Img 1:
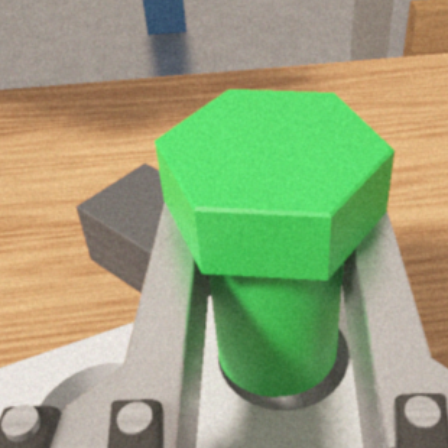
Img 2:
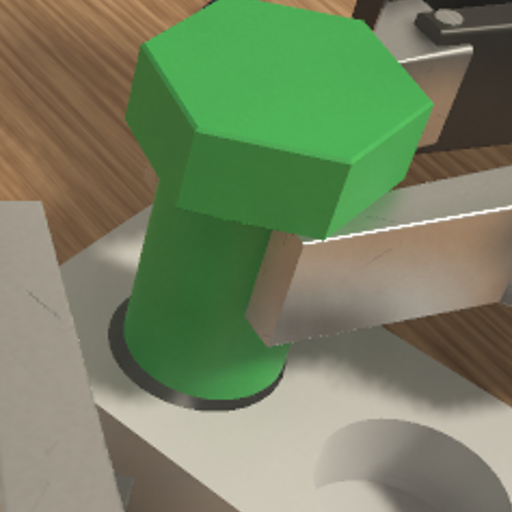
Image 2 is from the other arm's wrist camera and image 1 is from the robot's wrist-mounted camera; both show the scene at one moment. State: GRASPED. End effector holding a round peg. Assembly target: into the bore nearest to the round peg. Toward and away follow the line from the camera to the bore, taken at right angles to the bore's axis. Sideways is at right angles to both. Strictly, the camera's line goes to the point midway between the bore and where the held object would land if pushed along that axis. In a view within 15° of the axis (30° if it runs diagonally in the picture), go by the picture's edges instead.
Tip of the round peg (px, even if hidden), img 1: [277, 349]
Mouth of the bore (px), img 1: [283, 352]
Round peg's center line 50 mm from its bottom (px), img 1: [273, 180]
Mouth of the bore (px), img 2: [196, 344]
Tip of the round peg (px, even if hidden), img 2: [202, 345]
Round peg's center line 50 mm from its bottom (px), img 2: [271, 116]
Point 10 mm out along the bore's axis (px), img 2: [208, 304]
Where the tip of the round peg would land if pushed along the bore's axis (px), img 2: [200, 350]
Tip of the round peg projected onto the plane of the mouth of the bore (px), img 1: [277, 352]
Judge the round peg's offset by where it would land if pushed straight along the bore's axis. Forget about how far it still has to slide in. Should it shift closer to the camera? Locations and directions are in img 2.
No
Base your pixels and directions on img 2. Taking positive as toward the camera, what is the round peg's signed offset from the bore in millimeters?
+1 mm
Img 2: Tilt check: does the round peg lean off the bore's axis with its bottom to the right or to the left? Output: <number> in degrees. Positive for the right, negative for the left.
0
